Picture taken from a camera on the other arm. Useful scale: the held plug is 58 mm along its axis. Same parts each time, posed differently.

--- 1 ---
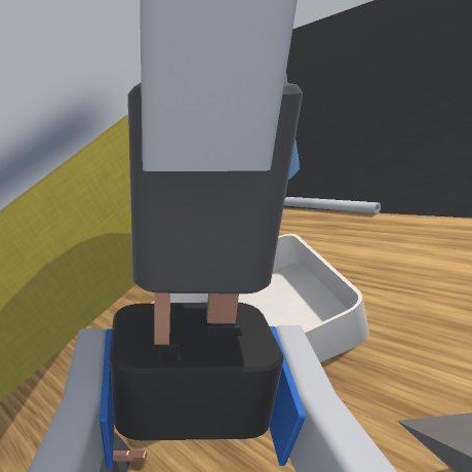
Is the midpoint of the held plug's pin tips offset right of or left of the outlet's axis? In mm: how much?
2 mm left
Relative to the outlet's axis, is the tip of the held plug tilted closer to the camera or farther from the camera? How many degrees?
0°
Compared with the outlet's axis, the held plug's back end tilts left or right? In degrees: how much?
0°
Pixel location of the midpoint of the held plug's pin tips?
(194, 320)

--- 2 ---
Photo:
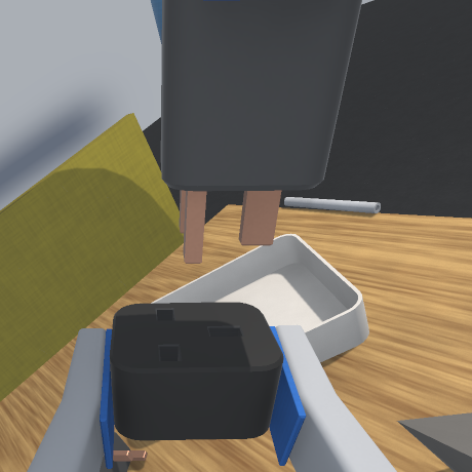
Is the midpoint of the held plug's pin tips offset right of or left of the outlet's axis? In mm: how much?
5 mm right
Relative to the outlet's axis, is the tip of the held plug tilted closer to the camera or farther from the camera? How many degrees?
0°
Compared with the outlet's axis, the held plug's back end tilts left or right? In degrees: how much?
0°
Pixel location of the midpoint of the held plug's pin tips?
(226, 243)

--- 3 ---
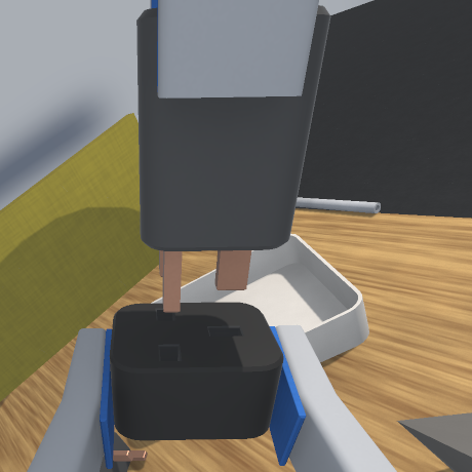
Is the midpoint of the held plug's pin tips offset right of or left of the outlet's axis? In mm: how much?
0 mm
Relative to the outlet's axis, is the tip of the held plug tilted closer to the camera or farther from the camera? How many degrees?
0°
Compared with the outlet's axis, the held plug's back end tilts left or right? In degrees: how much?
0°
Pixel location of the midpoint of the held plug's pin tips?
(202, 288)

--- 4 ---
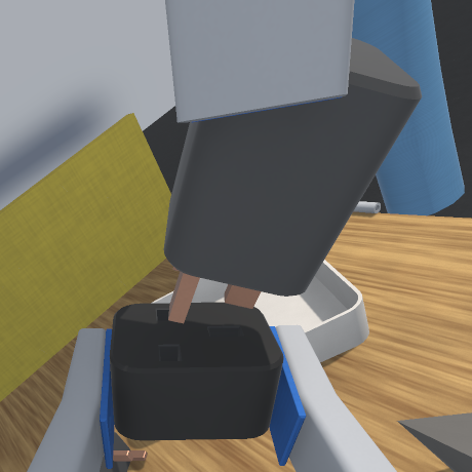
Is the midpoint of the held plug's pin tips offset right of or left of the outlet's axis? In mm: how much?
3 mm right
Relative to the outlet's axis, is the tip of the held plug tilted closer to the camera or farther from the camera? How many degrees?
11° farther
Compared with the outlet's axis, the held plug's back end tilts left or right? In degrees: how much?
14° right
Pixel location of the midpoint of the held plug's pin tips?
(211, 296)
